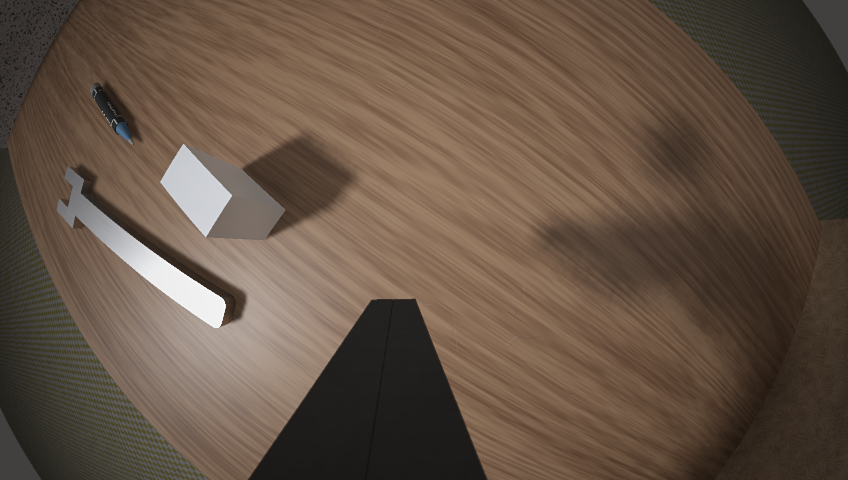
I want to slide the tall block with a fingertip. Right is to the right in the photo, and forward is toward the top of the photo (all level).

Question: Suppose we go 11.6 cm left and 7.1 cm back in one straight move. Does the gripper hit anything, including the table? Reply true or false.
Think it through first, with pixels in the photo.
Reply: Path of the gripper's tip: (395, 319) to (155, 442)
Height above the table: 9.5 cm to 9.5 cm
Nothing is in the way.
Answer: false
